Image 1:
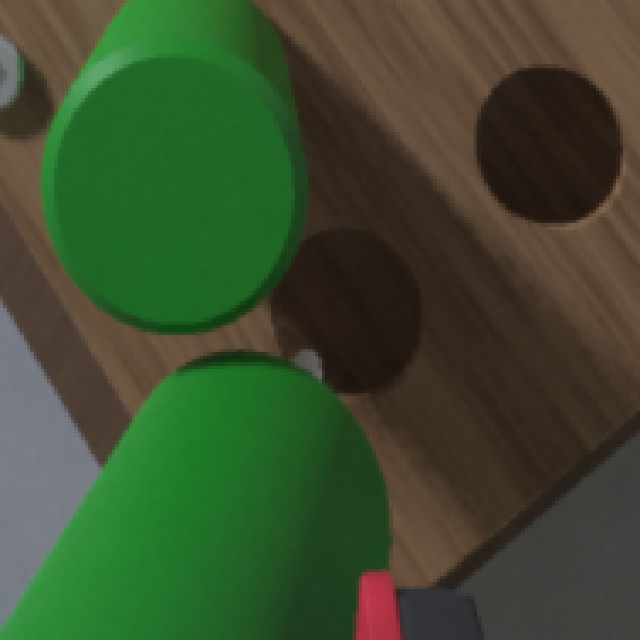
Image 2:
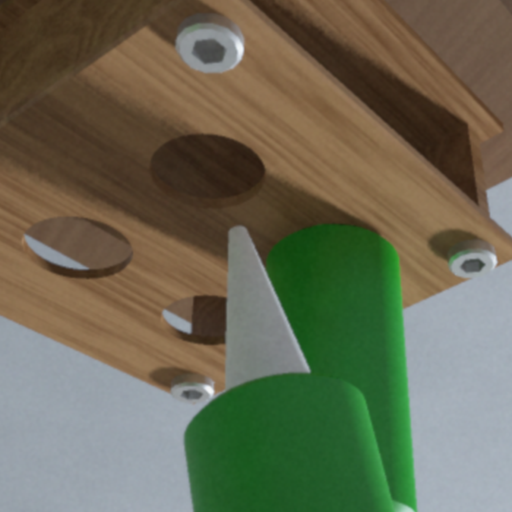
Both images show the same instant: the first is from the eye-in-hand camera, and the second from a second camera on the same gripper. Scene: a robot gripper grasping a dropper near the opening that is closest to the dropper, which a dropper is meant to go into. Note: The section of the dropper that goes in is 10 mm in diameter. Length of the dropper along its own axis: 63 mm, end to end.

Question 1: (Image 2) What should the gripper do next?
Swing the dropper's rear end 11° left and 2° to the far side, pivoting on its tip. Move the dropper 4 mm left and 1 mm to the far side. Then guide it straight in.
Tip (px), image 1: (308, 363)
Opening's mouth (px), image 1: (347, 313)
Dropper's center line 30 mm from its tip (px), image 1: (238, 546)
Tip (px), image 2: (237, 231)
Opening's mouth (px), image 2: (208, 172)
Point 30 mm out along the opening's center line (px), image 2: (191, 395)
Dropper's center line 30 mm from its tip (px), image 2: (285, 470)
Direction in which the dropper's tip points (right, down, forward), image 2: [-0.27, -0.77, 0.57]
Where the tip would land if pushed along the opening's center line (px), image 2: (241, 167)
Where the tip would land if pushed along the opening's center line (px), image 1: (302, 321)
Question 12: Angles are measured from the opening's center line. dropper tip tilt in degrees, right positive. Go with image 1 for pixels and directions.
11
